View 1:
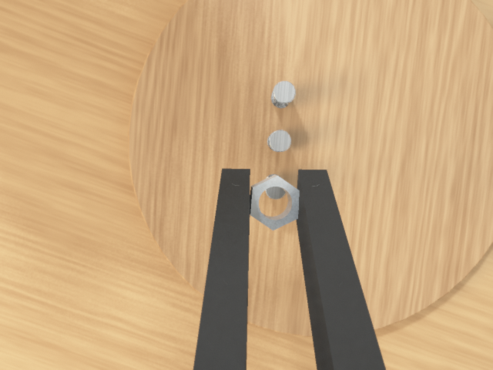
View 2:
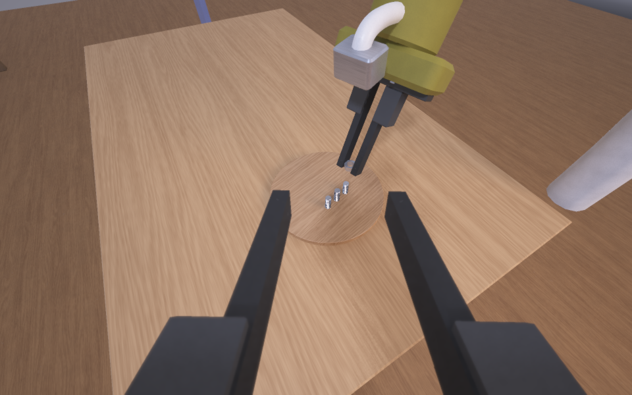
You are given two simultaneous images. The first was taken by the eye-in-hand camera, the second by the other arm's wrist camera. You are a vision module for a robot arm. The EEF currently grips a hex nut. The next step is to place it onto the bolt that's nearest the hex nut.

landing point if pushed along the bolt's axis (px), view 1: (268, 189)
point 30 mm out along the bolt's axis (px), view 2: (348, 167)
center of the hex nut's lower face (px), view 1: (272, 200)
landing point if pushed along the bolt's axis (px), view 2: (347, 184)
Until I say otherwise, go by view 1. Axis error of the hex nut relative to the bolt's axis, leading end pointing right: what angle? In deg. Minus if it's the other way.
-5
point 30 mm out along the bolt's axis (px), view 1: (281, 199)
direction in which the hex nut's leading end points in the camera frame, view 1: [-0.06, -0.07, 1.00]
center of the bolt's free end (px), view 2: (346, 183)
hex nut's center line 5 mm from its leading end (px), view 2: (350, 165)
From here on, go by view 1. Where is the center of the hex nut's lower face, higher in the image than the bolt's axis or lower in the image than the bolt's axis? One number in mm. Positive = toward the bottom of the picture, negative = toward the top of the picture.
0.2
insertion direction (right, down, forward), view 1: [0.02, -0.10, 0.99]
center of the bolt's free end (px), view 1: (276, 188)
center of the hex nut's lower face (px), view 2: (350, 168)
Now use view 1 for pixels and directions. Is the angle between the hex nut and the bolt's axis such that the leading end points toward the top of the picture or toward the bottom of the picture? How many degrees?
down, 2°
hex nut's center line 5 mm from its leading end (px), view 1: (274, 202)
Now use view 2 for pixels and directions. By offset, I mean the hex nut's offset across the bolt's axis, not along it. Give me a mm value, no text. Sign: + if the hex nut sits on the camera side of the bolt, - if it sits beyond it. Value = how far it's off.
1.2
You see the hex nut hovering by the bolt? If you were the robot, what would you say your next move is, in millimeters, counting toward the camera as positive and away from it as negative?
-1.2 mm
